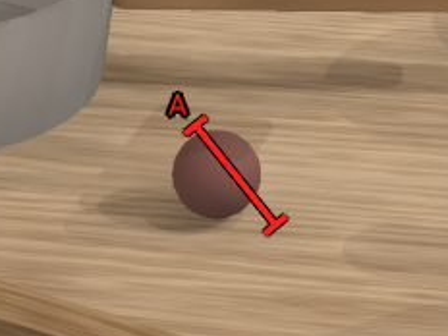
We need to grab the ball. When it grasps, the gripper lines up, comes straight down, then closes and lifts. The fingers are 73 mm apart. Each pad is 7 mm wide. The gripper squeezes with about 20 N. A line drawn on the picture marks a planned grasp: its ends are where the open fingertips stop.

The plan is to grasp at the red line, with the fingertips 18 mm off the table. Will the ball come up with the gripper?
Yes
